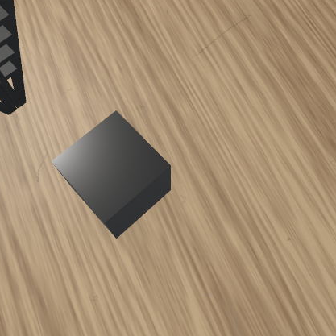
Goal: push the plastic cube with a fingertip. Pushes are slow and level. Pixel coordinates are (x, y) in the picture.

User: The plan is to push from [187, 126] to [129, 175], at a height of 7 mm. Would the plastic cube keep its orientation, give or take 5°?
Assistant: Yes
